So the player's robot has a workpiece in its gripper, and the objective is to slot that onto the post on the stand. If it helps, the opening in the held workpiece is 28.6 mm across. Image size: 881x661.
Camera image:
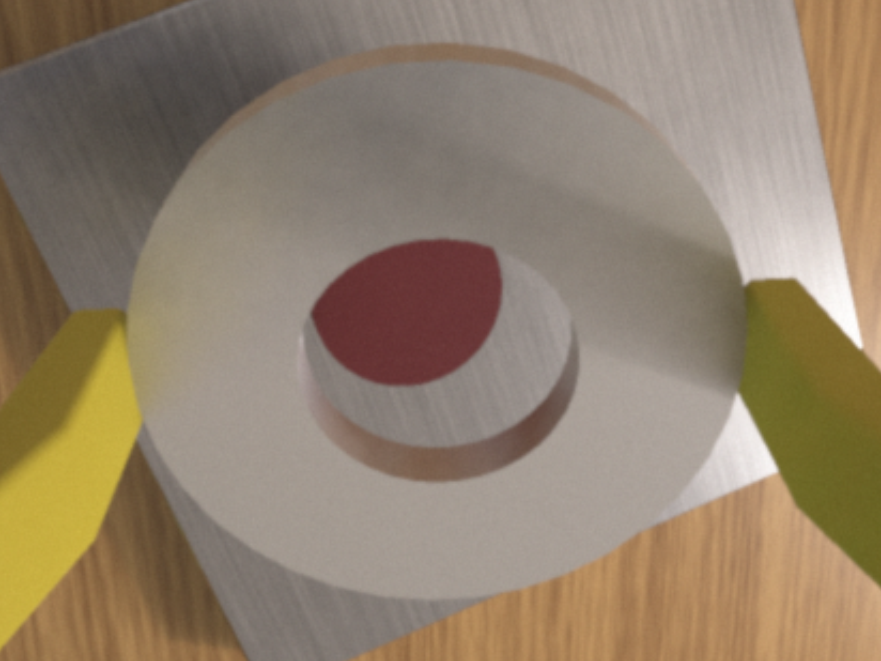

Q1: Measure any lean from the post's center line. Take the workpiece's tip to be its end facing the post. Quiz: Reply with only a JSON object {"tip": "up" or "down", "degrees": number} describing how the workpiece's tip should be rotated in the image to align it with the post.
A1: {"tip": "down", "degrees": 10.7}

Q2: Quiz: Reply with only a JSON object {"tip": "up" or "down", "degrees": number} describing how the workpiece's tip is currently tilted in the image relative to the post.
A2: {"tip": "up", "degrees": 10.7}

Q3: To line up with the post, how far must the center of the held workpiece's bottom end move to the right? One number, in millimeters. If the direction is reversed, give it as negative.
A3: +1.4

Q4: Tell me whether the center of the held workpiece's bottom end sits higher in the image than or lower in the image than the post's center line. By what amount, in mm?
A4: 1.9 mm higher

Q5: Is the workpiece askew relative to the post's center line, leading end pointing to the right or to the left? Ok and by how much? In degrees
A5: 11.4° right
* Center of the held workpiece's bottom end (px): [437, 337]
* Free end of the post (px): [408, 294]
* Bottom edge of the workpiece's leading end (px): [436, 561]
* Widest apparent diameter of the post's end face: 195 px
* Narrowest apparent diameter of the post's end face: 184 px
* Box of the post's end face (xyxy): [310, 197, 502, 386]
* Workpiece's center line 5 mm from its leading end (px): [438, 360]
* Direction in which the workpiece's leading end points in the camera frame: [-0.02, -0.50, 0.87]
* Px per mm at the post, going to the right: 7.7
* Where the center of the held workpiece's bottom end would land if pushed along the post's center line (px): [397, 281]
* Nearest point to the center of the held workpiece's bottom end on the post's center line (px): [450, 352]
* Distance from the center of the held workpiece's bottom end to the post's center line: 2.4 mm
